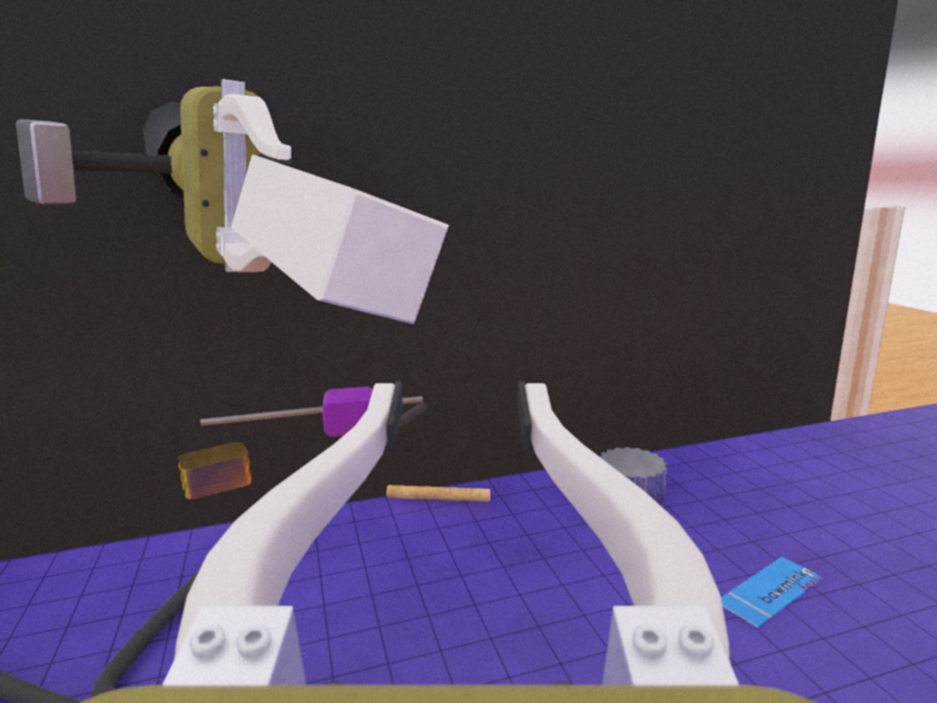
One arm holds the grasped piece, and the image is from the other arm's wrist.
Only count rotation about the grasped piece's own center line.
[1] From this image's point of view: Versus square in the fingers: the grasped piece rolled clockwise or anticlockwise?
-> clockwise
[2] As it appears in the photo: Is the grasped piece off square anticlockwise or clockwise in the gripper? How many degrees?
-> 16° clockwise
